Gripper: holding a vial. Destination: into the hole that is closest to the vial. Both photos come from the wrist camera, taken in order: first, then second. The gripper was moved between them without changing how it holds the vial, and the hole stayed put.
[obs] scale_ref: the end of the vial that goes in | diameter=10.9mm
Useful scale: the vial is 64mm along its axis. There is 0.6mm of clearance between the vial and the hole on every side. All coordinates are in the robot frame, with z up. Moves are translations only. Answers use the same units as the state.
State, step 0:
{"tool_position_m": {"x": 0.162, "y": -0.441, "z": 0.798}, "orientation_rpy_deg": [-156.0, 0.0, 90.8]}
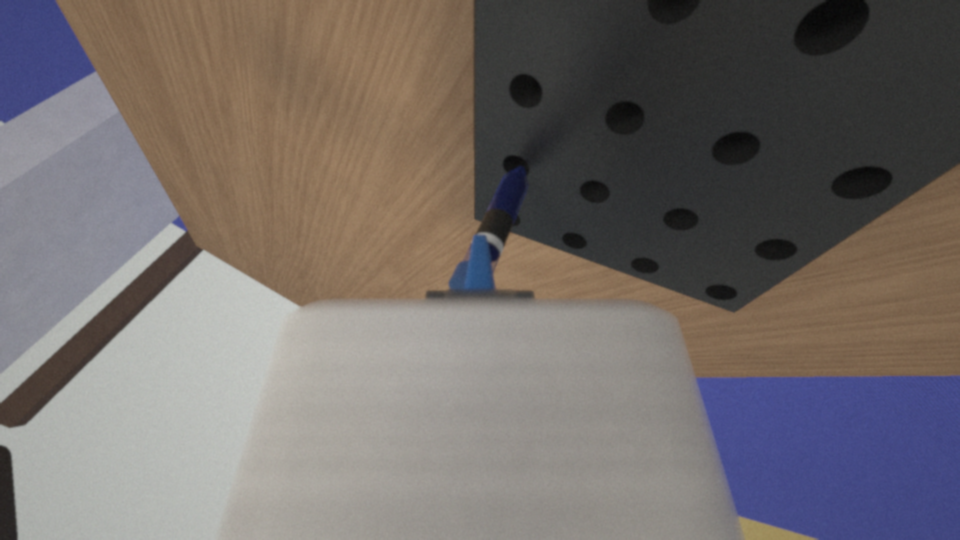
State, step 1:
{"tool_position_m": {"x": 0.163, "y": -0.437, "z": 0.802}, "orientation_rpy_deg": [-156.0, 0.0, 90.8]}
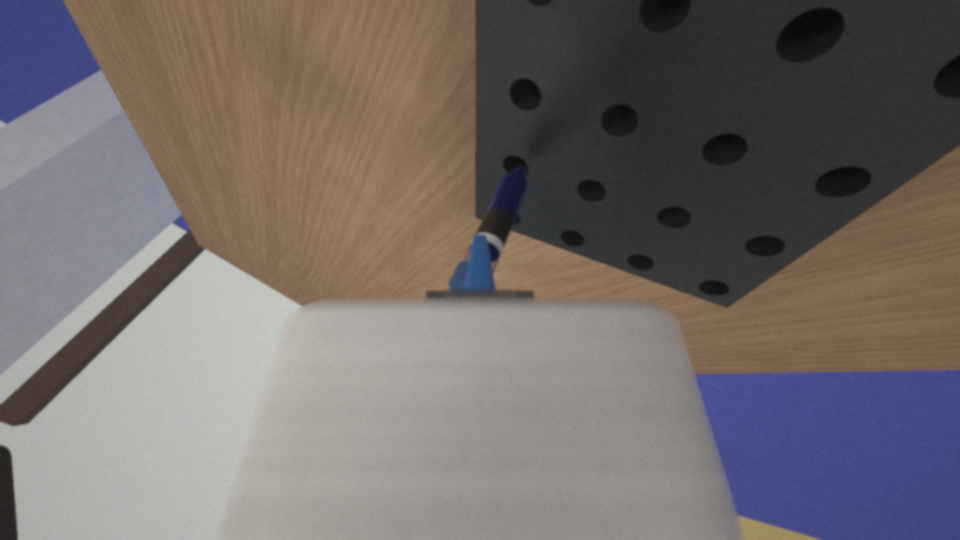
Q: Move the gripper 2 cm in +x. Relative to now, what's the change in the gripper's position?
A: {"x": 0.020, "y": 0.000, "z": 0.000}

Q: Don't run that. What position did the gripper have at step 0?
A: {"x": 0.162, "y": -0.441, "z": 0.798}
